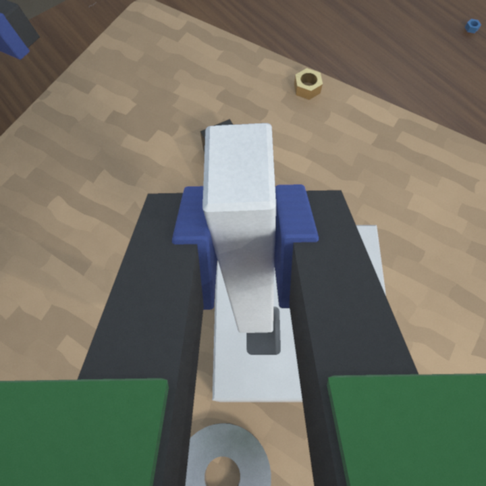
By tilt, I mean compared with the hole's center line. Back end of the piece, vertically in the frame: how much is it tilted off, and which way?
4°, up
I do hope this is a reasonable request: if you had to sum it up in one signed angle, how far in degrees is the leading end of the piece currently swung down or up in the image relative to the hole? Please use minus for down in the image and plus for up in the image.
-4°
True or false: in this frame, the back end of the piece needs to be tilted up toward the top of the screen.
False
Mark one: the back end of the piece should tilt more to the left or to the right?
right
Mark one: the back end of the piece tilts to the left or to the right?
left
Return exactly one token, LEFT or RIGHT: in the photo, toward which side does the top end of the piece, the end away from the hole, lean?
LEFT
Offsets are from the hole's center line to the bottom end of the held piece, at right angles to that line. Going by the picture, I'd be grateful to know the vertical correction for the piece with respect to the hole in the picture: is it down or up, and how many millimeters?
Down, 2 mm
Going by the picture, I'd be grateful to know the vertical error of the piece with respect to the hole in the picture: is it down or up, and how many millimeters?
Up, 2 mm
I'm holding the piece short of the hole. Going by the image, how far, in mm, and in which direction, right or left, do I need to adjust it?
5 mm, right
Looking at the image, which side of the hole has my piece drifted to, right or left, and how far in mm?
Left, 5 mm
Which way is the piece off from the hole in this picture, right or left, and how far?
Left, 5 mm
